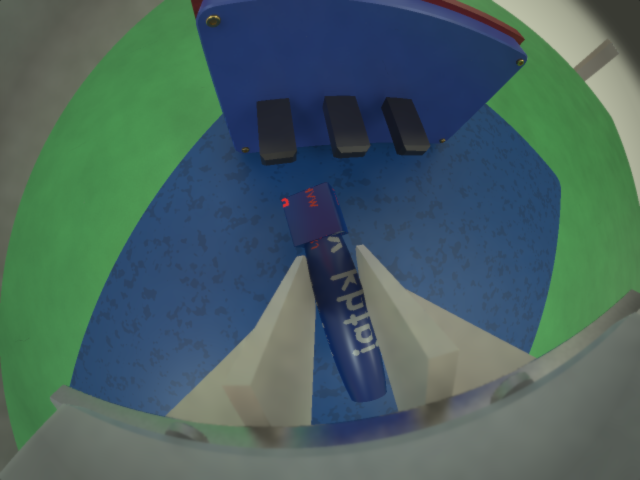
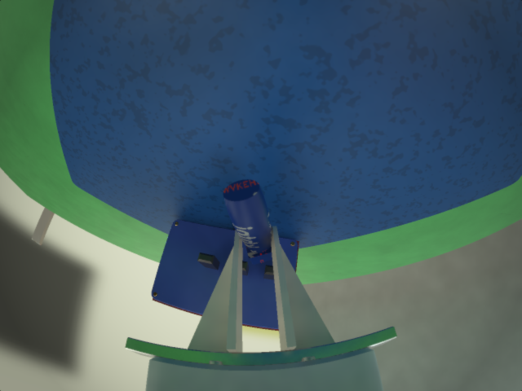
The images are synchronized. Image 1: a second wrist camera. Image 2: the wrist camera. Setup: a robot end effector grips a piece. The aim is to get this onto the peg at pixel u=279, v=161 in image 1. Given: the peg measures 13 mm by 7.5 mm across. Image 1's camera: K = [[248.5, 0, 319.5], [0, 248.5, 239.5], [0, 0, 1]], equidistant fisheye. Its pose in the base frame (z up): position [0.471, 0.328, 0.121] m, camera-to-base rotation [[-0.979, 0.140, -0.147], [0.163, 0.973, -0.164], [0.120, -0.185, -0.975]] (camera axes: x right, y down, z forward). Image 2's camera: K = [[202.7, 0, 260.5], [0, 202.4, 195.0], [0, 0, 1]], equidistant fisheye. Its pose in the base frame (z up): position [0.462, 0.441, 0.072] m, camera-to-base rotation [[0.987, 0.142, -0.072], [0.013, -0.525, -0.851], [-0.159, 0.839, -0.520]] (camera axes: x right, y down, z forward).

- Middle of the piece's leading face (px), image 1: (308, 194)
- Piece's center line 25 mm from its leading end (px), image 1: (327, 257)
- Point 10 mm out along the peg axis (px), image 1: (282, 186)
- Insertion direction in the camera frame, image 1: [-0.16, -0.97, 0.16]
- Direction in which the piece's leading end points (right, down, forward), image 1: [-0.28, -0.95, 0.13]
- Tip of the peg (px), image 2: (273, 270)
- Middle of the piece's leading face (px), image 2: (262, 253)
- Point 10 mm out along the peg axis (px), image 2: (274, 267)
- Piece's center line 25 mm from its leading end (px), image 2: (258, 242)
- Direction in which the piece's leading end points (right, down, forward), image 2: [0.11, 0.55, 0.83]
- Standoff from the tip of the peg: 11 mm
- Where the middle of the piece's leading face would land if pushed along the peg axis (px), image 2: (262, 257)
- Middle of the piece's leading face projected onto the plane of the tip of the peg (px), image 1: (304, 169)

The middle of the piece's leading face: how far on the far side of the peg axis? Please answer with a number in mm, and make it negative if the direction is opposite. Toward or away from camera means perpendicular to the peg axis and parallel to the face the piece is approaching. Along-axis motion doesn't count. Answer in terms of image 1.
10

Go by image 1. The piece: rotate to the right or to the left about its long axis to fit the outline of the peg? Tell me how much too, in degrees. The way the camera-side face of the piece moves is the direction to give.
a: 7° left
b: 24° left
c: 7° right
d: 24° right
d

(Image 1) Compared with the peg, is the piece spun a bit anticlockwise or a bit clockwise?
anticlockwise

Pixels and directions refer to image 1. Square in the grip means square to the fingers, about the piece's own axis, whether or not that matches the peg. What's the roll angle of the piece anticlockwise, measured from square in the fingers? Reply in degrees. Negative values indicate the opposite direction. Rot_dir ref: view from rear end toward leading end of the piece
12

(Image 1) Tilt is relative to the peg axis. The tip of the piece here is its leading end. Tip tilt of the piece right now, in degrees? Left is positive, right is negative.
+7°

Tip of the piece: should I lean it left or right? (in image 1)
Right.

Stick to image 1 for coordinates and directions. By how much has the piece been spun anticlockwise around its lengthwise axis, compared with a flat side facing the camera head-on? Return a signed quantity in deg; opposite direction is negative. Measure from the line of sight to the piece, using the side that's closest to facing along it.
13

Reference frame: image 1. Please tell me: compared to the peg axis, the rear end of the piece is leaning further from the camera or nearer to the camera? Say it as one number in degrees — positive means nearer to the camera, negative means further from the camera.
-1

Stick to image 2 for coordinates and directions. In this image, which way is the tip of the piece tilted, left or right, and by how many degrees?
Right, 7 degrees

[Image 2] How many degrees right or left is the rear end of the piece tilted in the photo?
7° left.
